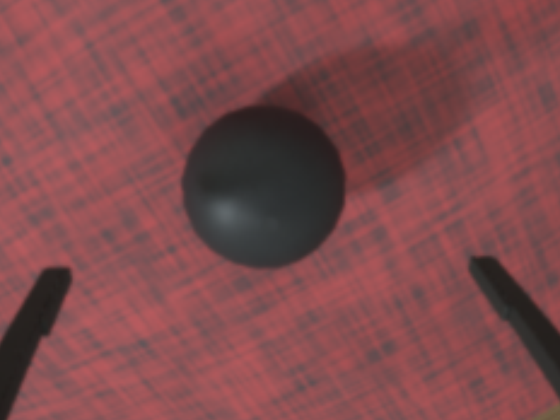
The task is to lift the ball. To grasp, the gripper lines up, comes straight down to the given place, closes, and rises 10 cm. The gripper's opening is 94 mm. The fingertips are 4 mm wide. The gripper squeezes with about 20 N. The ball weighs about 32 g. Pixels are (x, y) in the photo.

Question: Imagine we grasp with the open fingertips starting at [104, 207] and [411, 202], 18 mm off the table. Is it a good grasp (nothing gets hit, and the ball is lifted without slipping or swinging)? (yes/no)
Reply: yes
